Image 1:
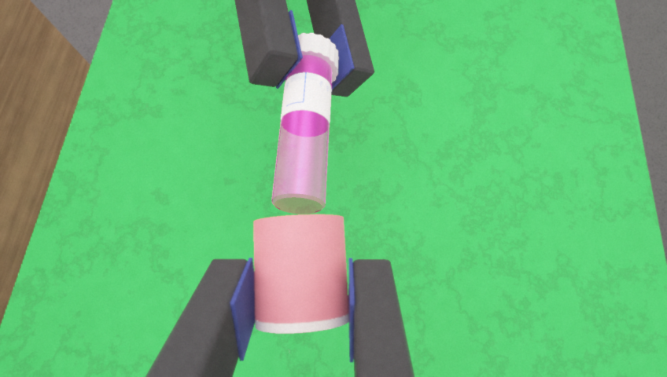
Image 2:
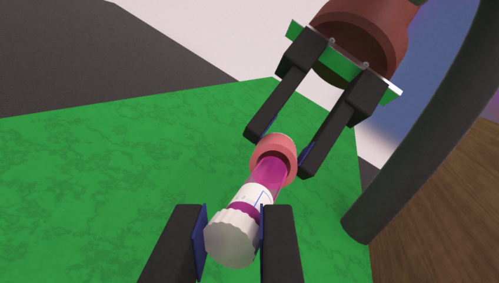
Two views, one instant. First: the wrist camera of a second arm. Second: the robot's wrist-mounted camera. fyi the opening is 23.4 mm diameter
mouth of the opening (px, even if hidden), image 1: [299, 219]
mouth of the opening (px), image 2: [273, 167]
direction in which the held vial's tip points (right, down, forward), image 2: [0.34, -0.36, 0.87]
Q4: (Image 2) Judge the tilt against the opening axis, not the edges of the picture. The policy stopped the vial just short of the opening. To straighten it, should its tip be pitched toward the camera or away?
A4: Its tip should be pitched away from the camera.
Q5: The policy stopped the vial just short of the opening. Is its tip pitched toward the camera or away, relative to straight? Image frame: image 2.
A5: Its tip is pitched toward the camera.
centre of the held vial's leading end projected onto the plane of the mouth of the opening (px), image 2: [273, 166]
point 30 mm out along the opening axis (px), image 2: [269, 184]
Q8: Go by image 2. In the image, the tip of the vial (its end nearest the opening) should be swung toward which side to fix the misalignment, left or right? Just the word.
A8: left
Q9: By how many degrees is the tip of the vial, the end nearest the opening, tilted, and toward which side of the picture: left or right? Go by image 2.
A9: 10° to the right
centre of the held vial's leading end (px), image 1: [298, 206]
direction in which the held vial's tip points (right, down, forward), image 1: [-0.04, 0.92, -0.39]
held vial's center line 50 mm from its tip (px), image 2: [245, 215]
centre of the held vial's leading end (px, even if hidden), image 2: [272, 169]
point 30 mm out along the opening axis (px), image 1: [296, 140]
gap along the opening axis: 5.0 mm
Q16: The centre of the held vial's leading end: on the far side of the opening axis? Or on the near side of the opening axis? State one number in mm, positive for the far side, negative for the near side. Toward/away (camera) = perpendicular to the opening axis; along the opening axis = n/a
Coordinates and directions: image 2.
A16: -0.2
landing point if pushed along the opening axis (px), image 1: [298, 219]
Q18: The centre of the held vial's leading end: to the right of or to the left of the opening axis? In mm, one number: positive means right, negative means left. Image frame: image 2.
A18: 0.2
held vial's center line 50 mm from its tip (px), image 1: [307, 94]
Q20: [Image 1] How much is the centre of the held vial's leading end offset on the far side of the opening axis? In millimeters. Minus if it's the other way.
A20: -0.2
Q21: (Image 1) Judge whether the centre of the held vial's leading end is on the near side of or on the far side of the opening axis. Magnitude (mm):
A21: near side, 0.2 mm
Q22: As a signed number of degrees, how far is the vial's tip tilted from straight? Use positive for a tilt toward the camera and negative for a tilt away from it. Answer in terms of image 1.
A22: +12°
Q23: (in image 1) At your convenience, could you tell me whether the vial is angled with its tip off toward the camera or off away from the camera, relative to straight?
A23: Toward
